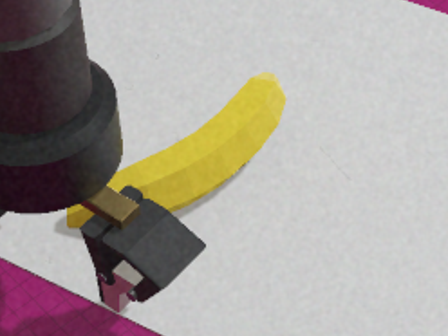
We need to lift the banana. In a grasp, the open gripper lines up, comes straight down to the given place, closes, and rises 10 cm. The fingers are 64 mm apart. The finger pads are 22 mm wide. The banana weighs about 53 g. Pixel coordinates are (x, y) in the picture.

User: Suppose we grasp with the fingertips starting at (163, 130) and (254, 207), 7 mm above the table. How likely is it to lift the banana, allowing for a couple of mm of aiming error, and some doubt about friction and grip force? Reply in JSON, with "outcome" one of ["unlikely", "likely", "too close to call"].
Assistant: {"outcome": "likely"}
